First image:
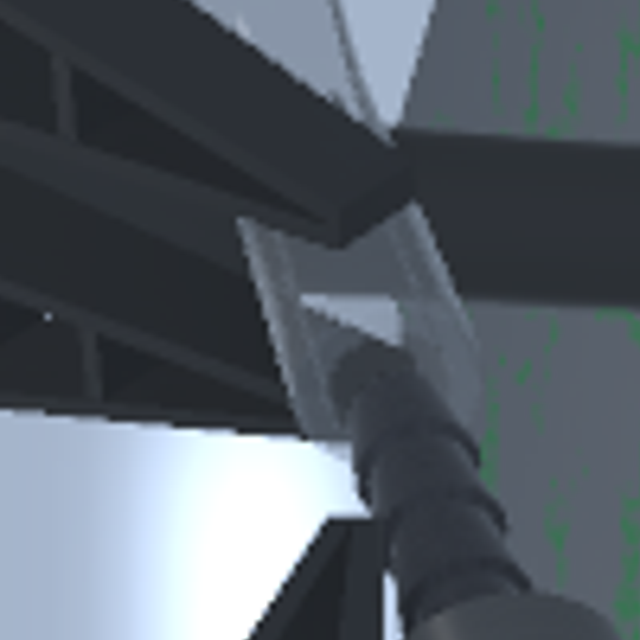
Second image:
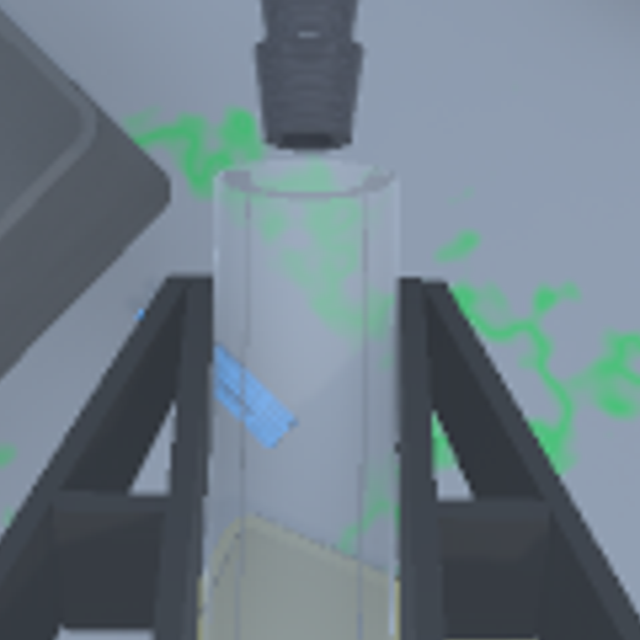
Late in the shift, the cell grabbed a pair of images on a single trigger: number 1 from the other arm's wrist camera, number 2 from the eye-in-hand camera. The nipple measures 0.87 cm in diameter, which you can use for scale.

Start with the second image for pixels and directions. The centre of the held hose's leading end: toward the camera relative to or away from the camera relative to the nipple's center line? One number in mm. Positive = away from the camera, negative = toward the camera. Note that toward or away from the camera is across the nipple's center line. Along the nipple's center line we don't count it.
0

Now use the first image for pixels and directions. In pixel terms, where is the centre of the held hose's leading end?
(389, 388)

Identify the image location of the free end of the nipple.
(397, 412)

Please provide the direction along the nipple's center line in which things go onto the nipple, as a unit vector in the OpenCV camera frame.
[0.20, 0.58, -0.79]

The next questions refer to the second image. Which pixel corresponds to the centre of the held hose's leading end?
(307, 178)

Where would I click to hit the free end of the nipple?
(307, 140)

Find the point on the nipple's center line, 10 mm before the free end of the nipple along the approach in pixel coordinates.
(305, 268)

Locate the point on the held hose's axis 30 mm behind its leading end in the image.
(300, 575)

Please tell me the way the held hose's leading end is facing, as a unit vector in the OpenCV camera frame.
[0.03, -0.98, 0.19]

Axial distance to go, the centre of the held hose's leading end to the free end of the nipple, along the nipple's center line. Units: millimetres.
3 mm

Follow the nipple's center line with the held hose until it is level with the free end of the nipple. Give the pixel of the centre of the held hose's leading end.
(307, 140)

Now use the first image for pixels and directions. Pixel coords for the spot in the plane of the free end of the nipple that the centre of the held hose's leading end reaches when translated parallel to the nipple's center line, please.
(398, 412)
